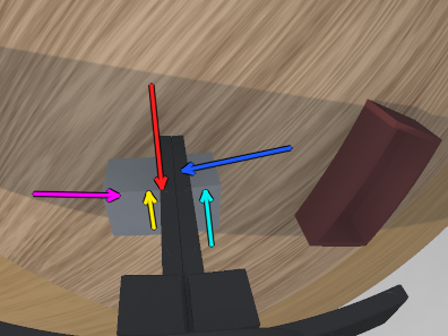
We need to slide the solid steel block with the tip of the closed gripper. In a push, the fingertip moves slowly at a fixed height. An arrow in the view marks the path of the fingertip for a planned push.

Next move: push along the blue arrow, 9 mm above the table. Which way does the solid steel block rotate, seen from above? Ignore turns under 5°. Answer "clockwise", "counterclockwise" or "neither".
counterclockwise
